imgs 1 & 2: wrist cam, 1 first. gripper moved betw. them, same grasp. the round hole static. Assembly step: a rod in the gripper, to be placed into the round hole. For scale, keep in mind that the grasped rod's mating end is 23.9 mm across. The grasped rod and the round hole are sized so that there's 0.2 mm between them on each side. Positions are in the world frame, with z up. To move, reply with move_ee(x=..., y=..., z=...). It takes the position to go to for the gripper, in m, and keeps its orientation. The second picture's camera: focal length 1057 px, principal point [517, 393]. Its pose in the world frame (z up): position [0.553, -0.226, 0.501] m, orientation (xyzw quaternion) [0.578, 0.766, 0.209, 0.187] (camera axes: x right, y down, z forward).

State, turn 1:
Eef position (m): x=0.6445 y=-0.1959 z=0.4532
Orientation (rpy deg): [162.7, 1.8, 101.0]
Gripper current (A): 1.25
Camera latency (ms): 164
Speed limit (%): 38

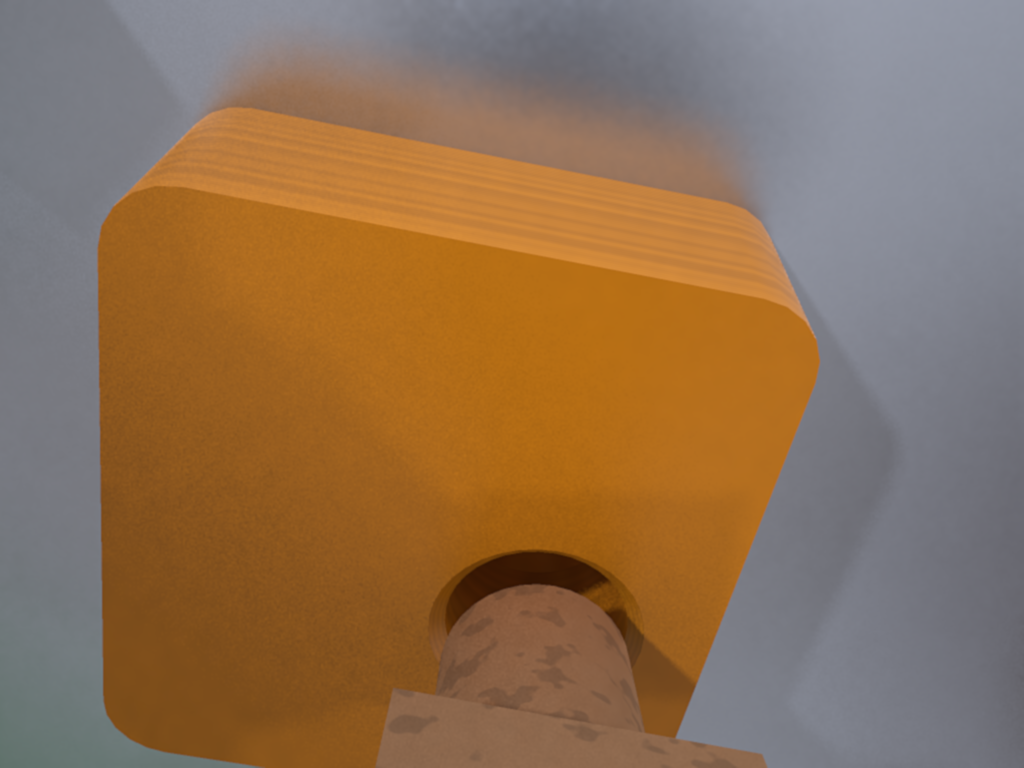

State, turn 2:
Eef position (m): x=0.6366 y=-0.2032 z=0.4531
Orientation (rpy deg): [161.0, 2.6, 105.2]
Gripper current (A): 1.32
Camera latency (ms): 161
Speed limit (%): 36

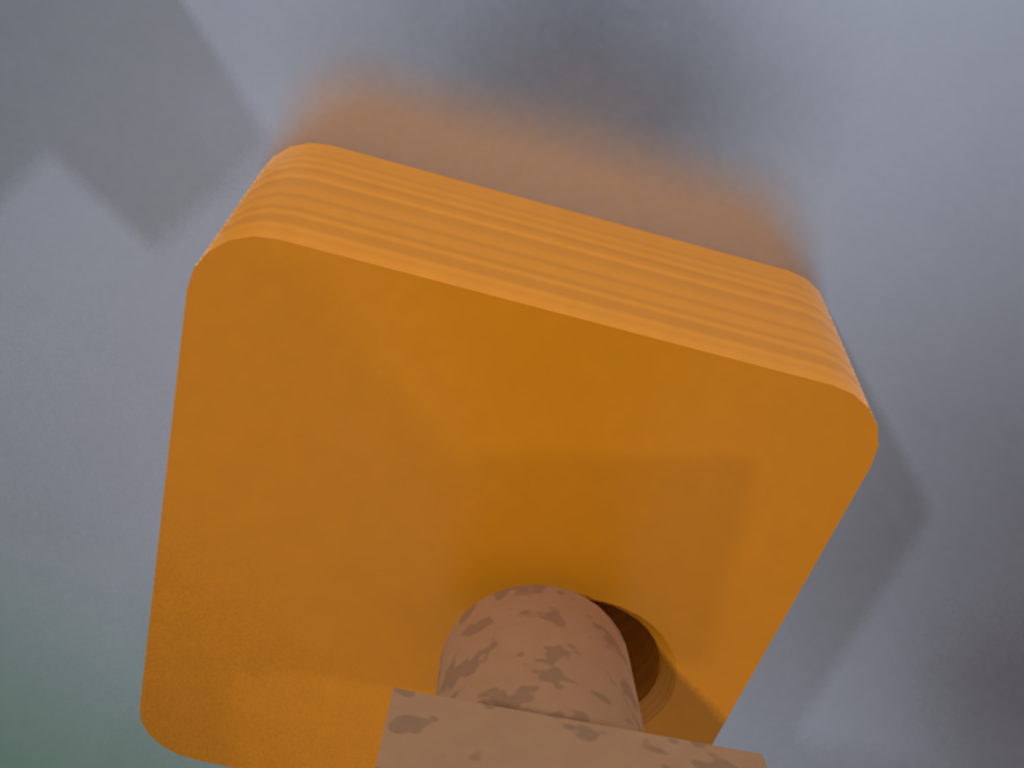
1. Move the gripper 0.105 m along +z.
move_ee(x=0.6366, y=-0.2032, z=0.5581)
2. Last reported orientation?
[161.0, 2.6, 105.2]
